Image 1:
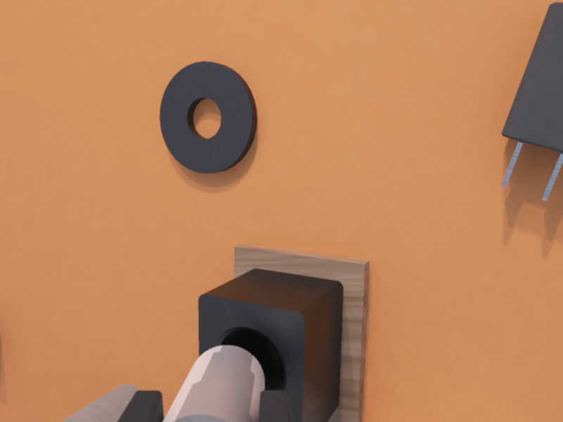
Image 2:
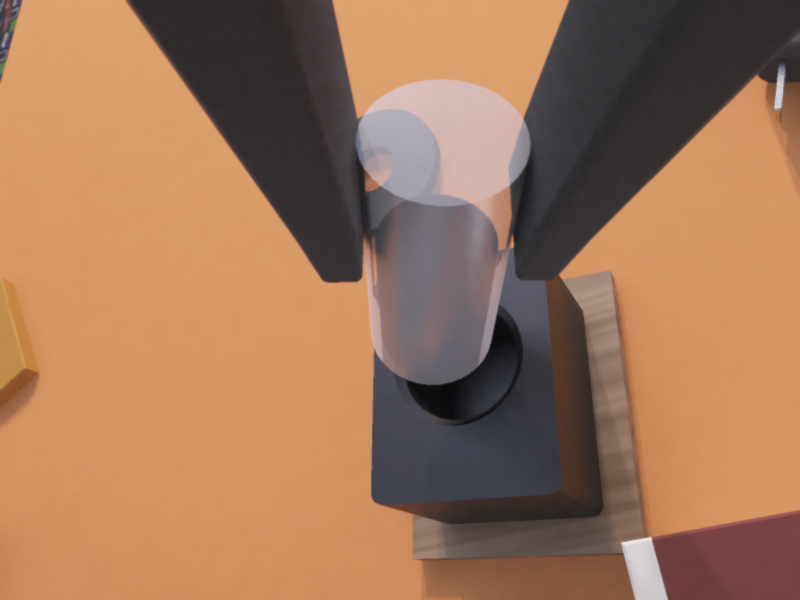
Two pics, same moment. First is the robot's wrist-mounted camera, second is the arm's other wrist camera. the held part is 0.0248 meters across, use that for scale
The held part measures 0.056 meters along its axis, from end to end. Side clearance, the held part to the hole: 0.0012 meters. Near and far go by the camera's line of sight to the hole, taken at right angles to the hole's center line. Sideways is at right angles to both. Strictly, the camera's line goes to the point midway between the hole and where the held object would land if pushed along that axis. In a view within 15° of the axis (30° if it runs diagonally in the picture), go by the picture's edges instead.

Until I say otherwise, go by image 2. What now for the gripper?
Swing the held part's tail end 25° left and 9° down in the image, pivoting on its tip. Shift the held part 1.3 mm down in the image. Then guide it straight in.
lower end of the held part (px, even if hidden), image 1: (227, 381)
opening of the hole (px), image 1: (247, 368)
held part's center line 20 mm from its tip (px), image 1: (219, 405)
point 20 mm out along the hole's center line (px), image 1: (216, 394)
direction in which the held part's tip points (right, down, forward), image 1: [0.00, -0.01, 1.00]
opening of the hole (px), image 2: (456, 357)
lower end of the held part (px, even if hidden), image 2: (431, 332)
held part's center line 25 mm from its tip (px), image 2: (435, 262)
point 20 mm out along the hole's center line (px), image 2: (418, 328)
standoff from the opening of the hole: 13.5 mm
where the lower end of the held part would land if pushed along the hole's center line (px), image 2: (455, 352)
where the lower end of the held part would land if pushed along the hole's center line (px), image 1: (247, 364)
